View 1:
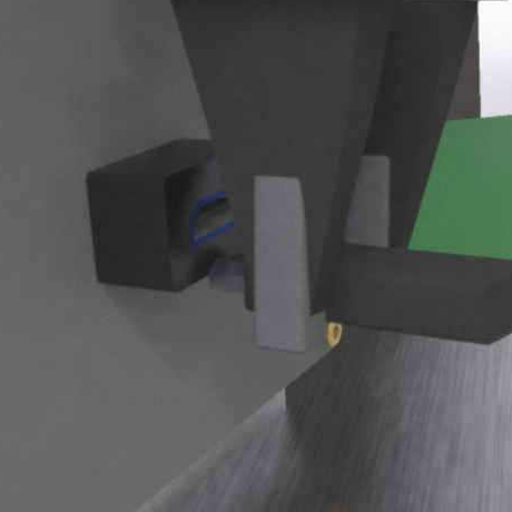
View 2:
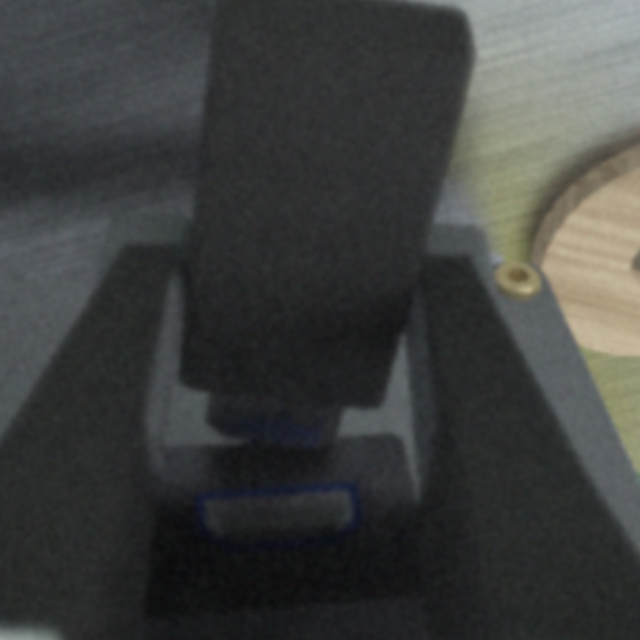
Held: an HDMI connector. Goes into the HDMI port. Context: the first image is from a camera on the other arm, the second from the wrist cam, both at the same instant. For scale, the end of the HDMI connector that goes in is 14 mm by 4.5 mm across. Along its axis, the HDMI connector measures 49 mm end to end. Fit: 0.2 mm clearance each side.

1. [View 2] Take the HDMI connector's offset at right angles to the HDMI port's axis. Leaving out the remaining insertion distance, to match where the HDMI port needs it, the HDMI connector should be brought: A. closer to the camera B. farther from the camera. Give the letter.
A

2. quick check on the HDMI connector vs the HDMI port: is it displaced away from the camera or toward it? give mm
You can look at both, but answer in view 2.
away from the camera, 9.0 mm

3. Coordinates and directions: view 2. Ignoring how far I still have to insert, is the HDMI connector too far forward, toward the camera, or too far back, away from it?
It's too far back.

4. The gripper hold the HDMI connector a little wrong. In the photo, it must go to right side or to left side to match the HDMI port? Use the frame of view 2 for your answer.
Right side

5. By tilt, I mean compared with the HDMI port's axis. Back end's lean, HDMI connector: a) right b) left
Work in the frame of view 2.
a

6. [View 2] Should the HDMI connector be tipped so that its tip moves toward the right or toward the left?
Its tip should move toward the right.

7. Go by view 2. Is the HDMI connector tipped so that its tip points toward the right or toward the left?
Its tip points toward the left.

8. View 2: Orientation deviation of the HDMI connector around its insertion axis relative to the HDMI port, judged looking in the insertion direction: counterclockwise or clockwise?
clockwise

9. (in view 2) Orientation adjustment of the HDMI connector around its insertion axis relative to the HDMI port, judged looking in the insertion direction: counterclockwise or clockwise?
counterclockwise

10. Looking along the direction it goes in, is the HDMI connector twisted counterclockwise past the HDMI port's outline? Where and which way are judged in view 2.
No.
